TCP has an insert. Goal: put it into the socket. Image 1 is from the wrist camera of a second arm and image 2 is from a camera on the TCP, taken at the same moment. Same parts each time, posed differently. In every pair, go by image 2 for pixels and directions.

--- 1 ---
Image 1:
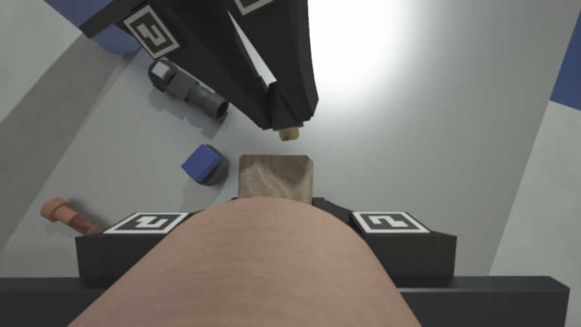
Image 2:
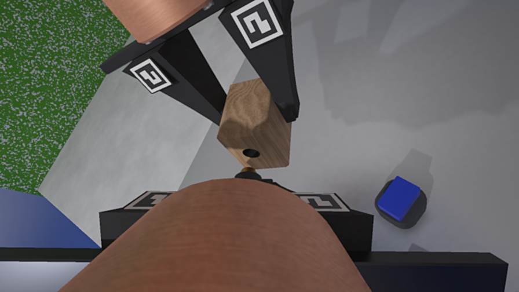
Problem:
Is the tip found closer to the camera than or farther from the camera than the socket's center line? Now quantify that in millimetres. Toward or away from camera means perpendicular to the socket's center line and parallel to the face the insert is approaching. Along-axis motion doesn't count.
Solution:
Farther, 5.2 mm

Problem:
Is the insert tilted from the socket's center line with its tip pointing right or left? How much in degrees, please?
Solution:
Left, 5°

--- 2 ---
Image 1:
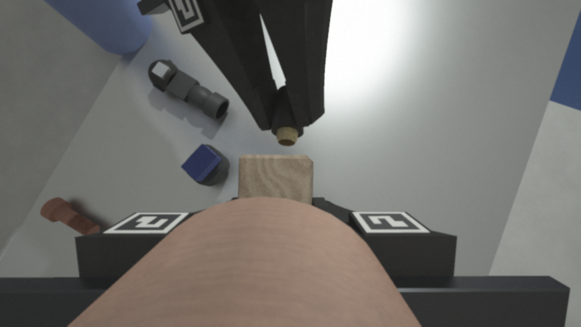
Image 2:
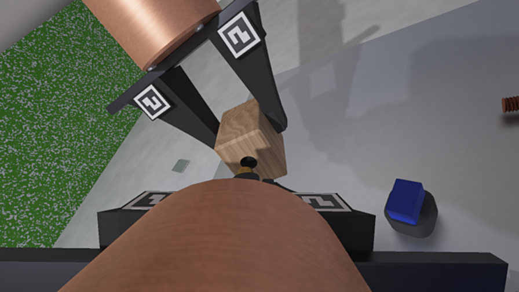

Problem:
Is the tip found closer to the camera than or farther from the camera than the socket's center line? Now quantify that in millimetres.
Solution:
Closer, 0.1 mm

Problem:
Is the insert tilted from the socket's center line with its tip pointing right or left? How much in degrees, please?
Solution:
Left, 9°

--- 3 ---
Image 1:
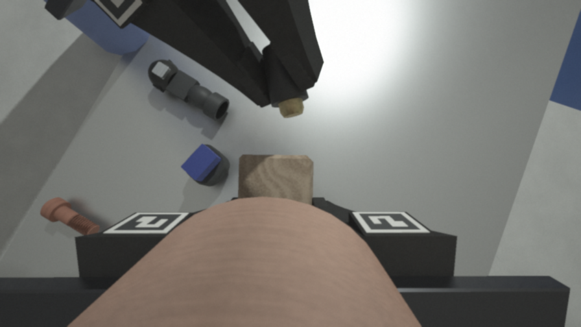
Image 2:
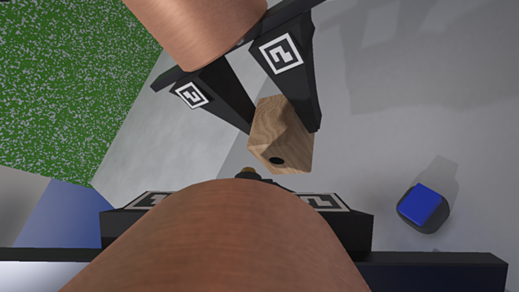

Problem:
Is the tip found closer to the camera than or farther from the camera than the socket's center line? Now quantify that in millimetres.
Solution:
Closer, 11.8 mm

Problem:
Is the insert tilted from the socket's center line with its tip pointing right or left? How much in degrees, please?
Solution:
Left, 9°

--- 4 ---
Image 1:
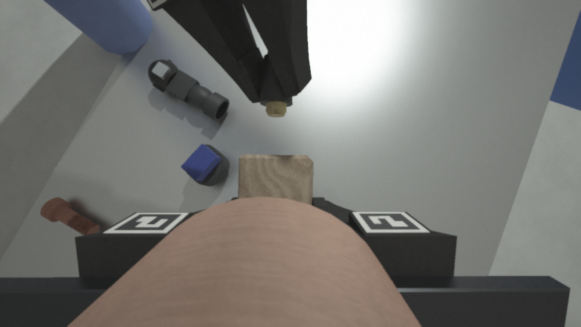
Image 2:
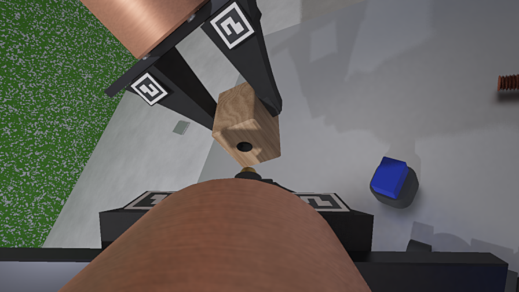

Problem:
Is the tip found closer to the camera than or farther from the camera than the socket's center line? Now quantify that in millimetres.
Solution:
Closer, 2.2 mm

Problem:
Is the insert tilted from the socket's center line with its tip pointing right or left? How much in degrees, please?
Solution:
0°
